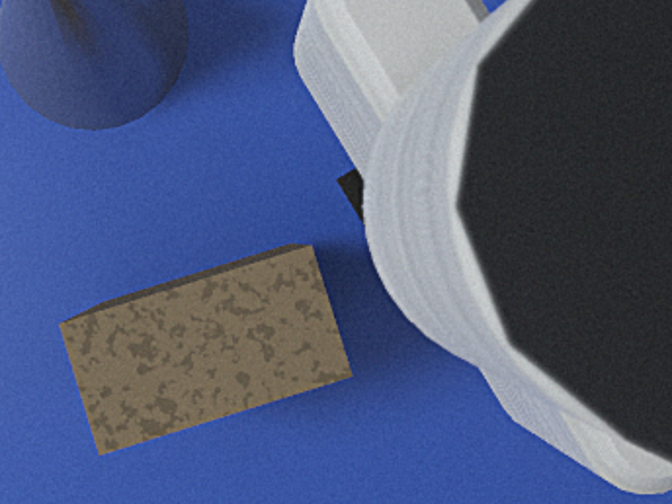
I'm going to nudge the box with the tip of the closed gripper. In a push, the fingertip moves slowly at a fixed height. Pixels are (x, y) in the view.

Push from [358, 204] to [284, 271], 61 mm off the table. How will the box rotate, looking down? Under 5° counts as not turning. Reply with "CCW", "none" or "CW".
none
